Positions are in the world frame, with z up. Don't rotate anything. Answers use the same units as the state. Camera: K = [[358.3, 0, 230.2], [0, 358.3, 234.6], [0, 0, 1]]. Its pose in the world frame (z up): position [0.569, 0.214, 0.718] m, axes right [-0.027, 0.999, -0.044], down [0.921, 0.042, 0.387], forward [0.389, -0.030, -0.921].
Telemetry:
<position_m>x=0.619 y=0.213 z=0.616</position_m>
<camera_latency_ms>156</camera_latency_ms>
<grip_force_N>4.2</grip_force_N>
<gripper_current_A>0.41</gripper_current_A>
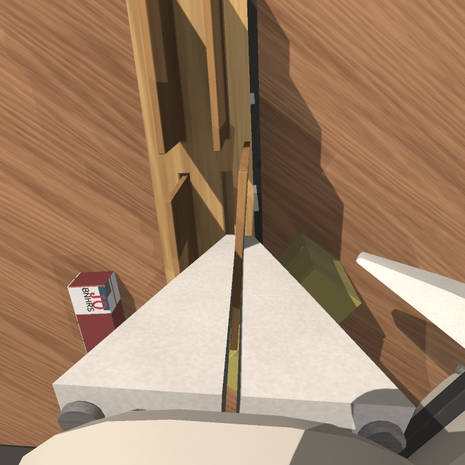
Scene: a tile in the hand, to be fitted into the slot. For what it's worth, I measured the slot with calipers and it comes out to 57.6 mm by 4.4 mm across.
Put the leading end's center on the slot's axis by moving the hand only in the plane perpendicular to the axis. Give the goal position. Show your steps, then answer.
Now at x=0.619 y=0.213 z=0.616
Move by x=0.016 y=-0.006 z=0.000
x: 0.619 + 0.016 = 0.635
y: 0.213 - 0.006 = 0.207
z: 0.616 + 0.000 = 0.616
Answer: x=0.635 y=0.207 z=0.616
